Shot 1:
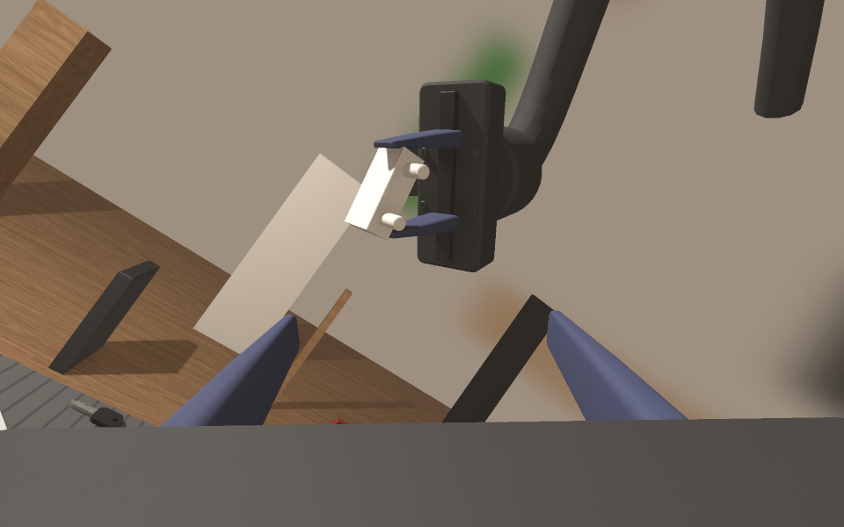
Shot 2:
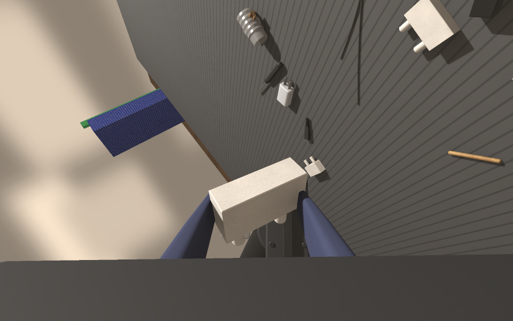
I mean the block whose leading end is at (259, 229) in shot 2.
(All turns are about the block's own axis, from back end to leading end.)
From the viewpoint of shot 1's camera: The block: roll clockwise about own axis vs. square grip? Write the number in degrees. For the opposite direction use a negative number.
29.8
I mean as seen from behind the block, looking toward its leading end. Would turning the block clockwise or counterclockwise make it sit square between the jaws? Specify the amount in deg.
Clockwise, 29.8 degrees
